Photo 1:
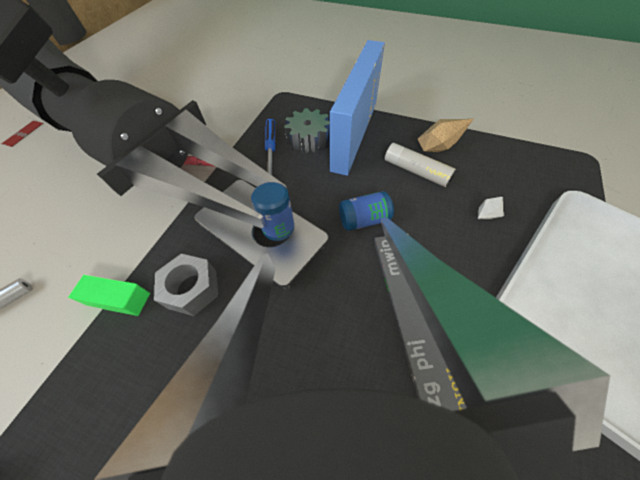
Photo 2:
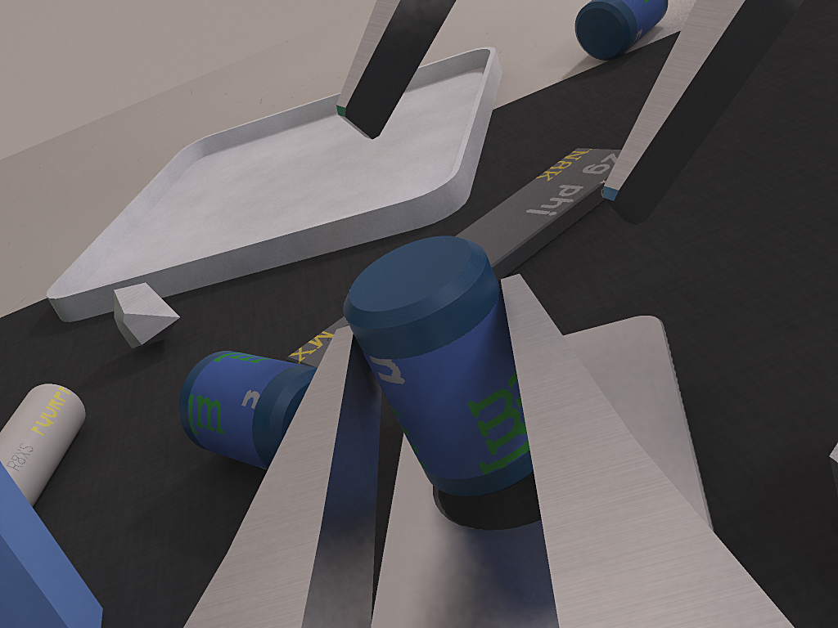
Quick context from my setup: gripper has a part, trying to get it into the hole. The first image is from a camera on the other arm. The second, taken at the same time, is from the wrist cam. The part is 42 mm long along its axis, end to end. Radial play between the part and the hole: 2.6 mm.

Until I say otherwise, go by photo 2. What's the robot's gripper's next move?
Tilt the part's rear end 2 deg right, pivoting on its leading end. Move the part 3 mm right and 5 mm towards the camera. Then guide it straight in.

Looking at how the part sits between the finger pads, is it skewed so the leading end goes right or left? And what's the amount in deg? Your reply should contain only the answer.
Right, 3 deg
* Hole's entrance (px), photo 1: (271, 230)
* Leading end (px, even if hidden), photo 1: (279, 228)
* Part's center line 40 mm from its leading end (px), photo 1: (269, 194)
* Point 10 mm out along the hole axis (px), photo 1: (269, 223)
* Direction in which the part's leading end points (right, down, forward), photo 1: [0.05, 0.56, 0.83]
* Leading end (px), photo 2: (493, 453)
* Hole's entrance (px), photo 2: (517, 466)
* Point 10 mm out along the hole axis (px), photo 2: (500, 423)
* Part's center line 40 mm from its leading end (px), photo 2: (413, 280)
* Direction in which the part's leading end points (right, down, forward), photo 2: [0.37, 0.80, 0.47]
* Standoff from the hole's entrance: 1 mm
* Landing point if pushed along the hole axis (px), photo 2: (494, 456)
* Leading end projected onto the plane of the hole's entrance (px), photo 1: (279, 229)

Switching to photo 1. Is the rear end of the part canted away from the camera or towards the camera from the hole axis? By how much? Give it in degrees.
Away, 3 deg

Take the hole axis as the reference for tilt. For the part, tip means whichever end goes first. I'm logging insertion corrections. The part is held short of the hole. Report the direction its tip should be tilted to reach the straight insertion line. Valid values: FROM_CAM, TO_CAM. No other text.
FROM_CAM
